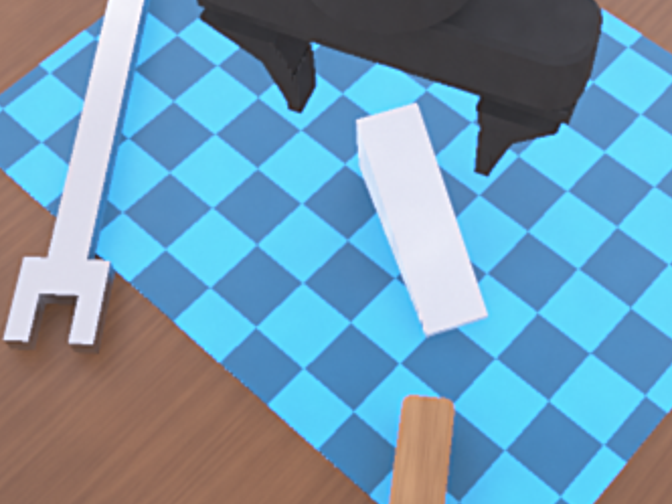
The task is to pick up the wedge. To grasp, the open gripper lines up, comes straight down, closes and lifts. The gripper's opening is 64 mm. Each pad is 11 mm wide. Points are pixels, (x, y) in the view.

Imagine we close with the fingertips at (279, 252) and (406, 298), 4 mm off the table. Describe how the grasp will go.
A finger hits the wedge on the way in.
